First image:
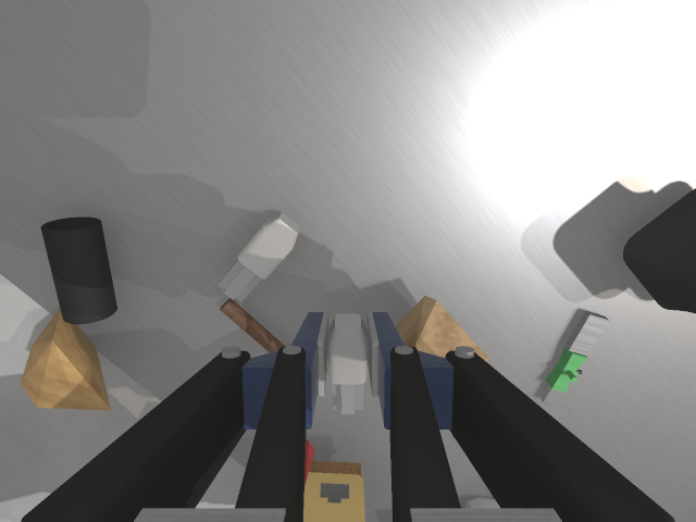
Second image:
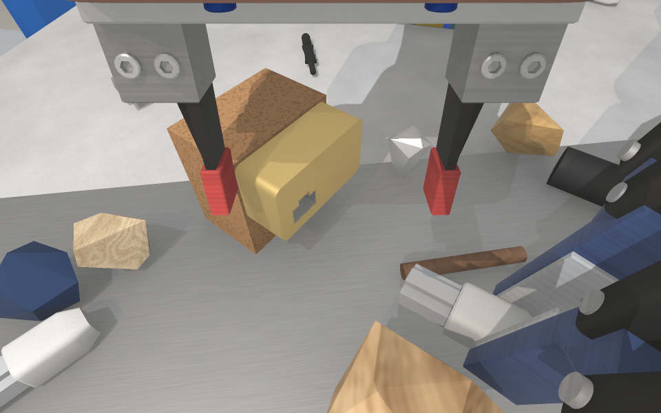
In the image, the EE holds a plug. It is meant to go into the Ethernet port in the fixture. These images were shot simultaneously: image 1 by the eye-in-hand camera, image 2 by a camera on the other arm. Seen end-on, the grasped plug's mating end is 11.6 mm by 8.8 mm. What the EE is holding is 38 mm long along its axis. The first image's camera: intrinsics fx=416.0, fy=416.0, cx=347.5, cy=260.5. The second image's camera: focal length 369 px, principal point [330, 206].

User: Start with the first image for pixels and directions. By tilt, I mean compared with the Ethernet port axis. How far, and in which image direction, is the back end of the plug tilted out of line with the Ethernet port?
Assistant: 4° to the left
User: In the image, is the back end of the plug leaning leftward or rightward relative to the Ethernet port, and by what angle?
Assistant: Leftward, 4°
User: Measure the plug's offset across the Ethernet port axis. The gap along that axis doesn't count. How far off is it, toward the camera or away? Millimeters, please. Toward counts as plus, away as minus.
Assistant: -3.0 mm
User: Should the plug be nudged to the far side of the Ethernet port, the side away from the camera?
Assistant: No
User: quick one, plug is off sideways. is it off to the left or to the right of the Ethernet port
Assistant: to the right
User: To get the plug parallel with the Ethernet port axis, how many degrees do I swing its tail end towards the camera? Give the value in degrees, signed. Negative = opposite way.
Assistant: -3
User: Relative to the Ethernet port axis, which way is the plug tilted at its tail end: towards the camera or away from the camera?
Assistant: Towards
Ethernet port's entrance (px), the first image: [334, 490]
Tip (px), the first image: [347, 404]
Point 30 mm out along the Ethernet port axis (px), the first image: [339, 435]
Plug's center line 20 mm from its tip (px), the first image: [347, 362]
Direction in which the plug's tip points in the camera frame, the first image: [0.00, 0.92, 0.40]
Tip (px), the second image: [406, 282]
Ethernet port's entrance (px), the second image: [304, 206]
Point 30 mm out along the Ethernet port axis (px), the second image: [376, 251]
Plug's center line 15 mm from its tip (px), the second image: [453, 307]
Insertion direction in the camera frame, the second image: [-0.79, -0.47, 0.39]
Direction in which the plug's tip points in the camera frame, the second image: [-0.83, -0.40, 0.39]
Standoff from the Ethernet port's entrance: 42.8 mm
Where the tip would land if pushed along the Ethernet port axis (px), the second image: [300, 216]
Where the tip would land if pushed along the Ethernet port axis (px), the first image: [340, 485]
